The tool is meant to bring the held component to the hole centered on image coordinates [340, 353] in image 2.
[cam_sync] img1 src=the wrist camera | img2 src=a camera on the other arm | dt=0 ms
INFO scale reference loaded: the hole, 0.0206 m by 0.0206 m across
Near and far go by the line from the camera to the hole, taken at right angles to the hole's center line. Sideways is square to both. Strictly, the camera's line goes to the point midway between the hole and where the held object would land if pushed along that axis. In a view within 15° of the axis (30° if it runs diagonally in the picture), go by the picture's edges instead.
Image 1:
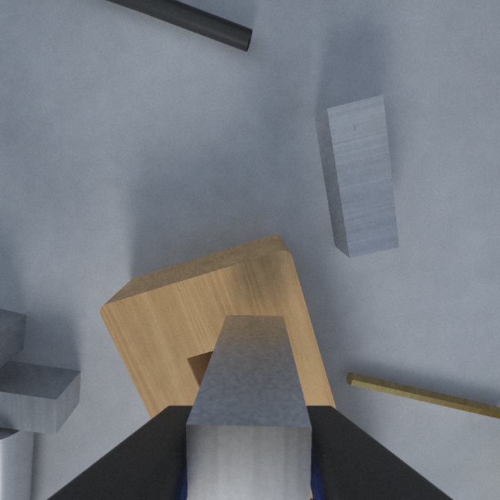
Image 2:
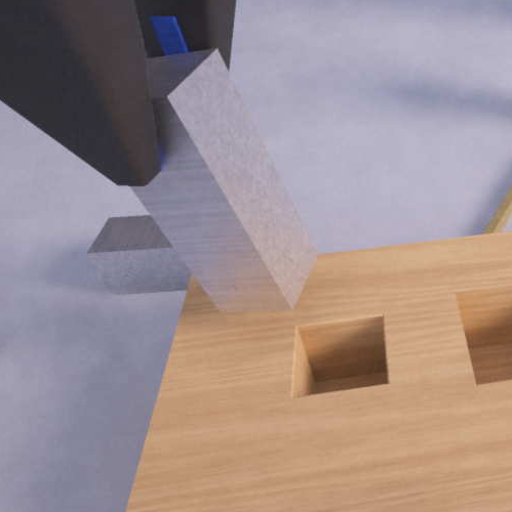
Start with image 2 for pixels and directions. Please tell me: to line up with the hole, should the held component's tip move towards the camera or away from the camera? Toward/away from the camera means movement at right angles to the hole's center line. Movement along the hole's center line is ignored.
Towards

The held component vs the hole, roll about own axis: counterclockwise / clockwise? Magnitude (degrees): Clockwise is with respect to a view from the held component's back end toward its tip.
Clockwise, 17.5°

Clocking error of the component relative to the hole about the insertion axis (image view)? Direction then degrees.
CW 17.5 deg

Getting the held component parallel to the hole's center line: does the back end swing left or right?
Right

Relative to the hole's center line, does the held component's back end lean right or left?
Left

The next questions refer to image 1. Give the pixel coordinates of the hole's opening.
(223, 374)

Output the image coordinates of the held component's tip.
(254, 342)

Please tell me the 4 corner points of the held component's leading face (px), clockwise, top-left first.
(226, 315), (283, 315), (282, 370), (226, 369)

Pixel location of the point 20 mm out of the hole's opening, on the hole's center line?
(218, 416)

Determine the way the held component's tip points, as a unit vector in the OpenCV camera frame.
[0.03, -0.09, 1.00]

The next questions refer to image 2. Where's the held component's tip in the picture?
(271, 282)

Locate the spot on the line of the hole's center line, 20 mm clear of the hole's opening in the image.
(324, 291)

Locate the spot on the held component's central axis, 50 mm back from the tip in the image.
(155, 88)

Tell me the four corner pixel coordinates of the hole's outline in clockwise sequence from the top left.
(297, 326), (382, 314), (388, 382), (292, 396)

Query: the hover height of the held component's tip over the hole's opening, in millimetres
9.6 mm

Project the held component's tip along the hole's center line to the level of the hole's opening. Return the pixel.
(280, 310)

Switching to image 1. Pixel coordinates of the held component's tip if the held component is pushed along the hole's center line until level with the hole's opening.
(254, 328)

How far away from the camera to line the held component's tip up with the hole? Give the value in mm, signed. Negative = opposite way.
19.6
